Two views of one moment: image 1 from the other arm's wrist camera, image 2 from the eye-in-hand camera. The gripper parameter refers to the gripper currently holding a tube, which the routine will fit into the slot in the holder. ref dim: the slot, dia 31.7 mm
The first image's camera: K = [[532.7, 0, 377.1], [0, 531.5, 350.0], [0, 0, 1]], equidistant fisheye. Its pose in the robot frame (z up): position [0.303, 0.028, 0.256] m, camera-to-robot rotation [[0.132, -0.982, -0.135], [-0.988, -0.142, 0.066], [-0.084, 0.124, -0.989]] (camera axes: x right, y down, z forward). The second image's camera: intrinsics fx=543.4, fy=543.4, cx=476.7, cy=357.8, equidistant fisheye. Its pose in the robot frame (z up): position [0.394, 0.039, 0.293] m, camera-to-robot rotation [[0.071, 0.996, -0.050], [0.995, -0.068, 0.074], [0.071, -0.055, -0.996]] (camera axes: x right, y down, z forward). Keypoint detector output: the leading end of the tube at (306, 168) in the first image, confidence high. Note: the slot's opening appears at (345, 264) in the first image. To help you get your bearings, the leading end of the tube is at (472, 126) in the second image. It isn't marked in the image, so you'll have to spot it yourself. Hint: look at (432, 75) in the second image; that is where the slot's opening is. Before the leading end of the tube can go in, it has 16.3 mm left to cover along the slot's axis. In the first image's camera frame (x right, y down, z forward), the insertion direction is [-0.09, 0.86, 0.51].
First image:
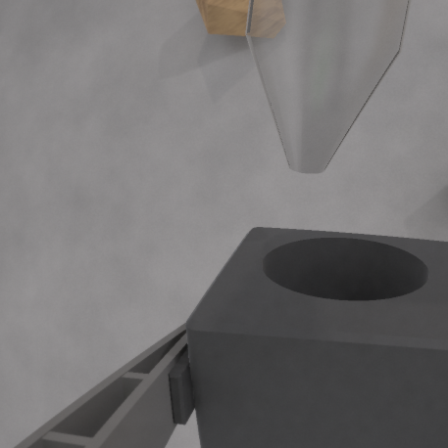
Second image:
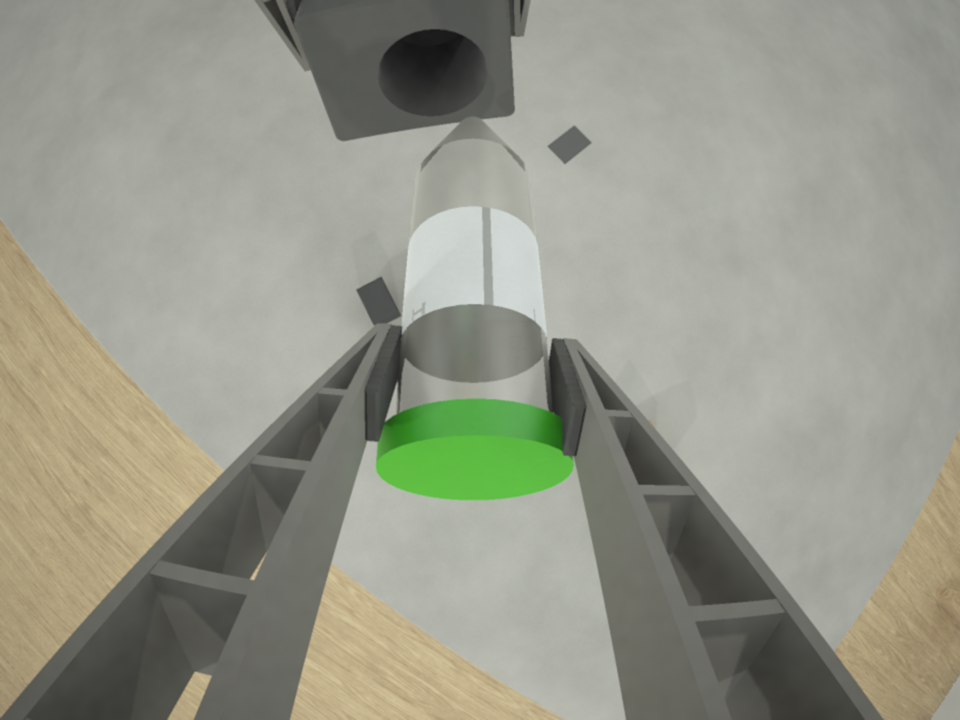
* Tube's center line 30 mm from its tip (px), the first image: (327, 14)
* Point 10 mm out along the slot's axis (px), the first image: (349, 213)
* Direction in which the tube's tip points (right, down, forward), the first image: [-0.16, 0.79, 0.59]
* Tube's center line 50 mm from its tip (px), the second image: (473, 259)
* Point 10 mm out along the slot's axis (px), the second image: (434, 94)
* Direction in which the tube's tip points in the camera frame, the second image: [-0.01, -0.86, 0.52]
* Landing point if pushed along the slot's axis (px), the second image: (467, 92)
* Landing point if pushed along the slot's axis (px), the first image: (303, 246)

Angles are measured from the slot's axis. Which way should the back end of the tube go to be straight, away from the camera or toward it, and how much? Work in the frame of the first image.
Away from the camera, 6 degrees.

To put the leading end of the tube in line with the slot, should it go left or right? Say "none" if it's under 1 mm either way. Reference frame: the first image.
Right

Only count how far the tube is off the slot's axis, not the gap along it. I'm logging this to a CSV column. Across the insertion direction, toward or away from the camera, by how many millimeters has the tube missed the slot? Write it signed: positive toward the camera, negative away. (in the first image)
-9

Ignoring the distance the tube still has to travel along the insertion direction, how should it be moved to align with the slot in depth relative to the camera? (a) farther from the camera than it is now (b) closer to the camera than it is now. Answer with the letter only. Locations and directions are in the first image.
b

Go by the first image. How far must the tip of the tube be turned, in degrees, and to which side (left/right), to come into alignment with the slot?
4 degrees, right

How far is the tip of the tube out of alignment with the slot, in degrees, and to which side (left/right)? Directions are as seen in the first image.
4 degrees, left
